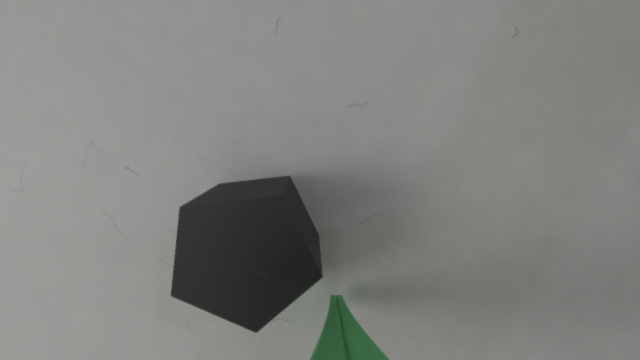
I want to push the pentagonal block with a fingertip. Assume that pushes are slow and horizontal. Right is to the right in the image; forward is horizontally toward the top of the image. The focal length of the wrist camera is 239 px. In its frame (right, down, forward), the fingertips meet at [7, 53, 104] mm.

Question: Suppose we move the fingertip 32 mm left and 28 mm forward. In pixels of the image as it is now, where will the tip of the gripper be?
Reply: [258, 244]

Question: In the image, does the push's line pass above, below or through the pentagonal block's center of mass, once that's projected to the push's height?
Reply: Below it

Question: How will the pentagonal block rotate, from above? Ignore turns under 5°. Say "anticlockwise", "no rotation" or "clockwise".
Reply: clockwise
